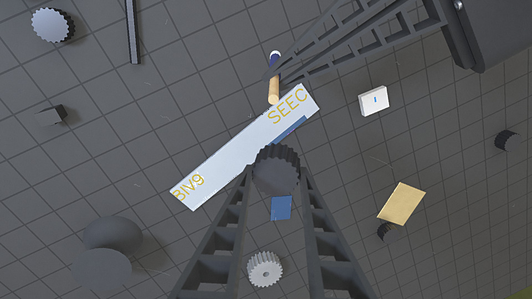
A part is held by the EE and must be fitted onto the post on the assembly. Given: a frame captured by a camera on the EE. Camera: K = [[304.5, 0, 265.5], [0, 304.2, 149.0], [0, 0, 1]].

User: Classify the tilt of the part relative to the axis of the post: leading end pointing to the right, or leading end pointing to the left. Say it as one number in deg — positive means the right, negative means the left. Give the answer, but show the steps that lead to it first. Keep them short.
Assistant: Leading end at (277, 162)
10 mm back along its center line: (275, 172)
If it were straight, that would be at (277, 172)
The difference has a component of 1.9 px to the left
At about 1.93 px/mm, that's 1.9 / 1.93 = 1.0 mm
Its tail end leans asin(1.0 / 10) = 6° that way, so its leading end points to the right
=> +6

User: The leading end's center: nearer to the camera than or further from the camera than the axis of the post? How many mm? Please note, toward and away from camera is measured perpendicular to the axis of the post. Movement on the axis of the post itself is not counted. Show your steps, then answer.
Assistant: Leading end at (277, 162), post at (273, 99)
Gap along the axis ≈ 5.0 mm
Pushed straight on, it lands at (277, 157)
Its miss has a component of 57.7 px further from the camera
Scale that way ≈ 1.68 px/mm
Offset = 57.7 / 1.68 = 34.3 mm
=> further, 34.3 mm

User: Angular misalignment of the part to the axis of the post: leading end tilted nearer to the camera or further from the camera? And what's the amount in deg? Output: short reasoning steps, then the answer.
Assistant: Leading end at (277, 162)
10 mm back along its center line: (275, 172)
If it were straight, that would be at (277, 172)
The difference has a component of 0.0 px further from the camera
At about 1.6 px/mm, that's 0.0 / 1.6 = 0.0 mm
Its tail end leans asin(0.0 / 10) = 0° that way
=> 0 degrees

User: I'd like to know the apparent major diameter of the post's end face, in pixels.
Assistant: 11 px

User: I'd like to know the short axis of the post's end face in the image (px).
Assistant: 10 px

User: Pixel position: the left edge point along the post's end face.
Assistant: (268, 99)

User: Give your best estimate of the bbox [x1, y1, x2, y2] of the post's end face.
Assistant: [268, 94, 278, 104]

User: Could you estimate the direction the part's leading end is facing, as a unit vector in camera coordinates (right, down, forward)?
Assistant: [0.14, -0.50, 0.86]
